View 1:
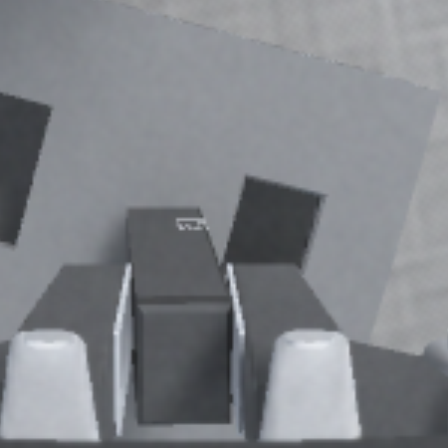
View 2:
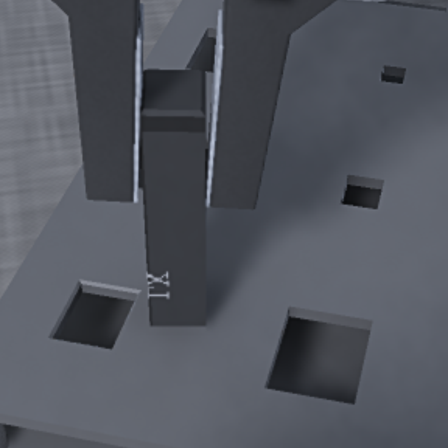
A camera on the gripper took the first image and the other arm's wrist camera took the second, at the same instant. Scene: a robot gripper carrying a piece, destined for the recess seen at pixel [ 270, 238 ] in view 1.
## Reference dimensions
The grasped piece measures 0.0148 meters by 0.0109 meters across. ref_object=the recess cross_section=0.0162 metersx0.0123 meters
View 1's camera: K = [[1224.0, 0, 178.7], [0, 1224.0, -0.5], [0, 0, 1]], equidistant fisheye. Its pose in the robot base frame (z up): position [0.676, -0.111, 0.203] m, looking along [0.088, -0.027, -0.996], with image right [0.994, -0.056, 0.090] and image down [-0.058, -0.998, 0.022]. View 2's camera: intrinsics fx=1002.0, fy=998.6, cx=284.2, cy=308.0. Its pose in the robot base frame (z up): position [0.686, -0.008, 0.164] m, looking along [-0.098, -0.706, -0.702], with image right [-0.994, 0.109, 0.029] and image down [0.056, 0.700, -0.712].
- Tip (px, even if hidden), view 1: [162, 254]
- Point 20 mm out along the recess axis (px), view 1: [294, 269]
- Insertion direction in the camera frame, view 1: [-0.09, -0.02, 1.00]
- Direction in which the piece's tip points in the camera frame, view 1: [-0.06, -0.06, 1.00]
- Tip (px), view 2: [178, 303]
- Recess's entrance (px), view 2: [95, 313]
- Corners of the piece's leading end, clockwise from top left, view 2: [156, 282], [202, 282], [202, 326], [154, 326]
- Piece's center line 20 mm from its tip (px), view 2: [176, 225]
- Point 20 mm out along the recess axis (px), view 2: [84, 237]
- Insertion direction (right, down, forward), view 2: [-0.03, 0.71, 0.70]
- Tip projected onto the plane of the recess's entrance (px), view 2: [179, 305]
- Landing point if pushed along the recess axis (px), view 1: [162, 253]
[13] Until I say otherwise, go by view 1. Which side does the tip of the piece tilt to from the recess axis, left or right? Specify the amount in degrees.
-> 1° right
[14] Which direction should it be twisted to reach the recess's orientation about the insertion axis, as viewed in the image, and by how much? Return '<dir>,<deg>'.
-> clockwise,15
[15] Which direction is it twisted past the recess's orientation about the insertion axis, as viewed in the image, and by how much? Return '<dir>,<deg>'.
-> counterclockwise,15
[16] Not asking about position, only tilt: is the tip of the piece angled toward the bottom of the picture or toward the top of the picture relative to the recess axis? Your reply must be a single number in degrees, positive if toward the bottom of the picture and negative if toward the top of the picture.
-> -2
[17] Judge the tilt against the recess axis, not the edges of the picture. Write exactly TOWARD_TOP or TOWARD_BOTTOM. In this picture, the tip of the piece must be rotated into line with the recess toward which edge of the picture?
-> TOWARD_BOTTOM
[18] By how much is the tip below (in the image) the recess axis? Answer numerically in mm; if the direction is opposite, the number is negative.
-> 1.9
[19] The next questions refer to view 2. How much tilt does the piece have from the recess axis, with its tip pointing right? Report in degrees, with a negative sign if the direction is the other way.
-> -2
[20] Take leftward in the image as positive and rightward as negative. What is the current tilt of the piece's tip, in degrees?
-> 2°
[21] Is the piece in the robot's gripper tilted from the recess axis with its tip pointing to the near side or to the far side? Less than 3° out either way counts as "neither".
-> neither
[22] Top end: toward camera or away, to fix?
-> toward
